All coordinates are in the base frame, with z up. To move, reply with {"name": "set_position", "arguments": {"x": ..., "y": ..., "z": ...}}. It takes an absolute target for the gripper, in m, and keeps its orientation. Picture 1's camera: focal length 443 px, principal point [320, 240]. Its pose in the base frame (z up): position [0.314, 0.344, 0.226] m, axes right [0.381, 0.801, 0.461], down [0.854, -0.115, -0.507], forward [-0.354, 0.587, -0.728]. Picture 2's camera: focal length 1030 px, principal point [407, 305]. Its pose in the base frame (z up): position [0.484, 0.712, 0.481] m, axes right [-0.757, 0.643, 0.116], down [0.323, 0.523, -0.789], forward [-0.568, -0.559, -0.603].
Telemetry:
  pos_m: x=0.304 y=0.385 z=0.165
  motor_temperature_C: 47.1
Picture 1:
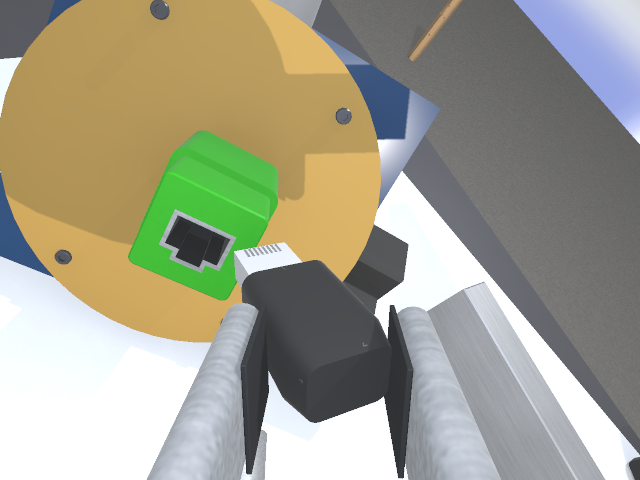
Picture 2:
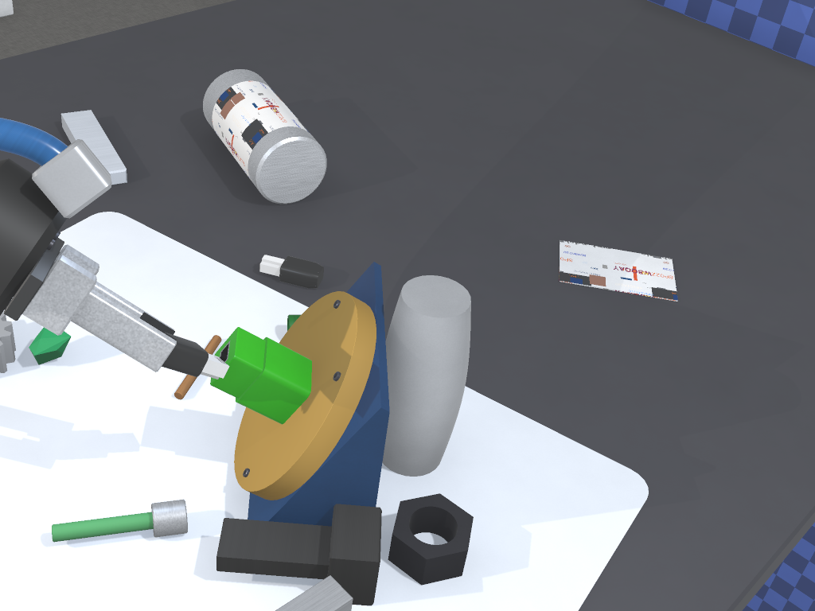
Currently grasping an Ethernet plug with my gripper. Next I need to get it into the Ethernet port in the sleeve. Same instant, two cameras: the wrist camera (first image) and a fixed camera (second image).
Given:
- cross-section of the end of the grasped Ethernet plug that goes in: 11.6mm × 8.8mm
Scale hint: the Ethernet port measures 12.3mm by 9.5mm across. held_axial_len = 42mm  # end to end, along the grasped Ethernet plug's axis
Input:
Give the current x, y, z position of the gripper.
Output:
x=0.304 y=0.385 z=0.165
